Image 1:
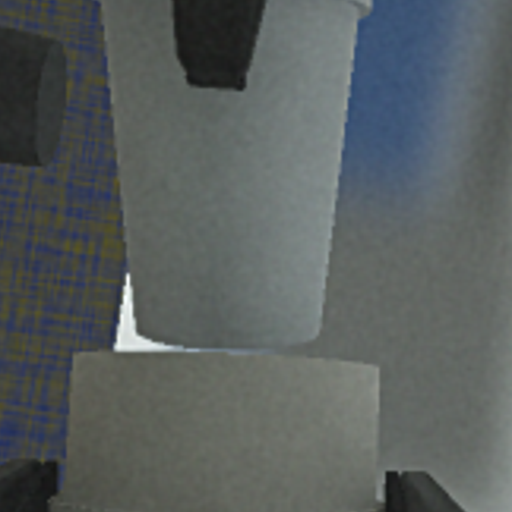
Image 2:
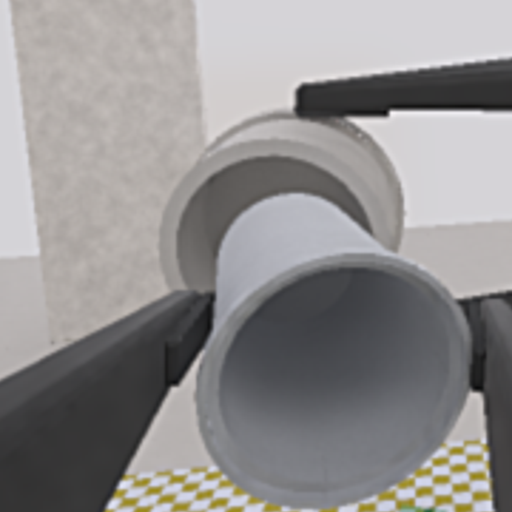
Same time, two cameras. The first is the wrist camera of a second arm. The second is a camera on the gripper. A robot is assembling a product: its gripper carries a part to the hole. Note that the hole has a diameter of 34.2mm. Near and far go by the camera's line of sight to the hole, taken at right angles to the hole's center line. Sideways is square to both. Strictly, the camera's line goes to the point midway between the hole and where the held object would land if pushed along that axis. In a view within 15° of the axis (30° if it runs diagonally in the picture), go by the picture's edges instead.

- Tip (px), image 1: (228, 329)
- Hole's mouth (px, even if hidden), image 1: (230, 363)
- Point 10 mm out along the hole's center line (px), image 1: (234, 289)
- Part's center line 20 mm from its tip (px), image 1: (230, 174)
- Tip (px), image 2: (291, 260)
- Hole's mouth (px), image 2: (276, 250)
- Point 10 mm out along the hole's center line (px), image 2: (264, 271)
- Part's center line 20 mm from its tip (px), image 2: (311, 309)
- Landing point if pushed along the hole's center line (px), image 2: (295, 252)
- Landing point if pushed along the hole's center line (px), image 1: (226, 361)
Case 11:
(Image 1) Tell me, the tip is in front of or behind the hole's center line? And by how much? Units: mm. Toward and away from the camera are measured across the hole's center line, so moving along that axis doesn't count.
In front, 3.3 mm
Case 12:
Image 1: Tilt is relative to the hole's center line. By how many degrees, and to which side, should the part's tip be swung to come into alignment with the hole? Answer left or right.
2 degrees, left
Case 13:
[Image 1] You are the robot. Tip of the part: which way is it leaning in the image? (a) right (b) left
a
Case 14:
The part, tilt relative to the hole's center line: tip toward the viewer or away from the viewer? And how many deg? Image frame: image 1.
Away, 18°
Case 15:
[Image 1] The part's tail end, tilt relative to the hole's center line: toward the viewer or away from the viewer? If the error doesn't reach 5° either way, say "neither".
Toward
